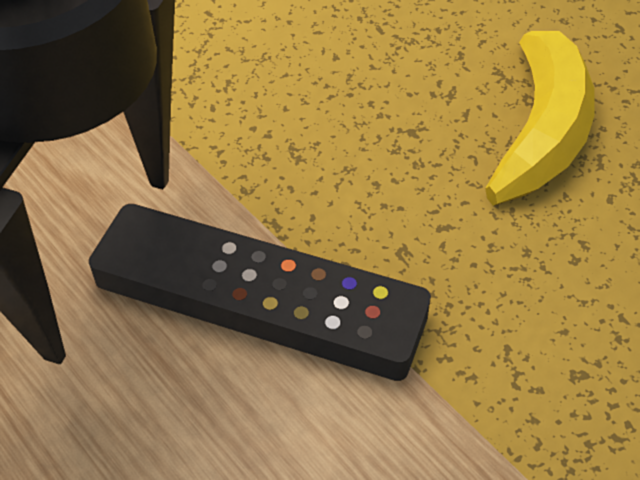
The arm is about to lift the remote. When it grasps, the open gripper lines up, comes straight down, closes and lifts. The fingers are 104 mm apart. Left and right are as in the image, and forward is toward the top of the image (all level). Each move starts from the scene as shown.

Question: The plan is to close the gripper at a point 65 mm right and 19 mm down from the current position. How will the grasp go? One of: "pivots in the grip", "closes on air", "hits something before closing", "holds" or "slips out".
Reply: holds

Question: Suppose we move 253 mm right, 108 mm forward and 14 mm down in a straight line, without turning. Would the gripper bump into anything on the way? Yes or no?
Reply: Yes

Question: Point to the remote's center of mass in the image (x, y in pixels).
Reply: [257, 287]

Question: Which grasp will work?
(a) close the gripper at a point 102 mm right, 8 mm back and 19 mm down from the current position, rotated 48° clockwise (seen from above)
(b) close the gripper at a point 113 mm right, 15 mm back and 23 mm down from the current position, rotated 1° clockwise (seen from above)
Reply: (b)

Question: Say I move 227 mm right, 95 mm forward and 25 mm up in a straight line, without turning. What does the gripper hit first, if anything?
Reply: Nothing

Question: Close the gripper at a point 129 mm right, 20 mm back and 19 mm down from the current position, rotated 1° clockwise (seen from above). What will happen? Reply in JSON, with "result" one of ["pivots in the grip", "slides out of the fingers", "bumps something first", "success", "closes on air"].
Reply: {"result": "success"}

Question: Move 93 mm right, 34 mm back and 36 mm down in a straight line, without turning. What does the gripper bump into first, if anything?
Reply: The table

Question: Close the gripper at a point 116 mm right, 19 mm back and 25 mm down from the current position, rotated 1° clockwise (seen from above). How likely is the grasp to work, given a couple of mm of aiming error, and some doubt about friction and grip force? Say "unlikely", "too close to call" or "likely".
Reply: likely

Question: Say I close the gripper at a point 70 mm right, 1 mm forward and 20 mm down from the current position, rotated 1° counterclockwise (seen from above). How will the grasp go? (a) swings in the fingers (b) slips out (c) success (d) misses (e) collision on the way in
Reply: c

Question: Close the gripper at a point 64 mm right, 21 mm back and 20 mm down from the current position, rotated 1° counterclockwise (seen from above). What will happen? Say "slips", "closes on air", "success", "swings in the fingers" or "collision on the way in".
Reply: success
